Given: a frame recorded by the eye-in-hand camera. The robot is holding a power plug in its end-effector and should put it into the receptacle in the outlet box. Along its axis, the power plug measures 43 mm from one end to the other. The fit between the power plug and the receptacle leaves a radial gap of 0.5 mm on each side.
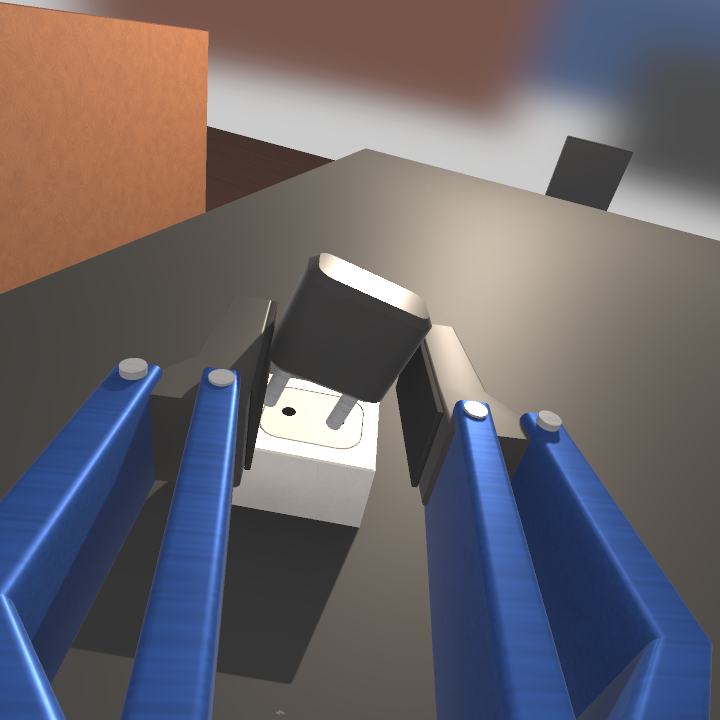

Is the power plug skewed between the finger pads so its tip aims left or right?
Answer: left
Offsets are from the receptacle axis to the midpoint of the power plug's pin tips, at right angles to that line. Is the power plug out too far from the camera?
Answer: No
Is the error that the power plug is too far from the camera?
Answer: No
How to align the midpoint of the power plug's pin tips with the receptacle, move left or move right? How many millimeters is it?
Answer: right, 4 mm
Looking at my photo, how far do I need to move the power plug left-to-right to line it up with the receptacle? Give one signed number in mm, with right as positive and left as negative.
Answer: +4 mm
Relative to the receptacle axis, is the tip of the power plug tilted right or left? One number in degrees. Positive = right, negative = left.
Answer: -17
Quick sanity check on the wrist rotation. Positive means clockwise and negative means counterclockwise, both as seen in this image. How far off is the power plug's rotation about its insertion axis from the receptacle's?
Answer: -6°
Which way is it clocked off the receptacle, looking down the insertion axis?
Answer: Counterclockwise
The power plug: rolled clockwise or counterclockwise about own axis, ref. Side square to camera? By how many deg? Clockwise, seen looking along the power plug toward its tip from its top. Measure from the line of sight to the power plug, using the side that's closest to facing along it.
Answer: counterclockwise, 16 degrees
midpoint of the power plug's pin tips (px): (300, 414)
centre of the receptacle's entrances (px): (313, 416)
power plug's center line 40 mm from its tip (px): (369, 296)
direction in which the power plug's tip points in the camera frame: [-0.46, 0.73, 0.50]
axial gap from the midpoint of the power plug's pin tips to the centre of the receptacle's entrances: 35 mm
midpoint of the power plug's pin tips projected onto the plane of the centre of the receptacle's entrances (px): (287, 501)
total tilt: 17 degrees
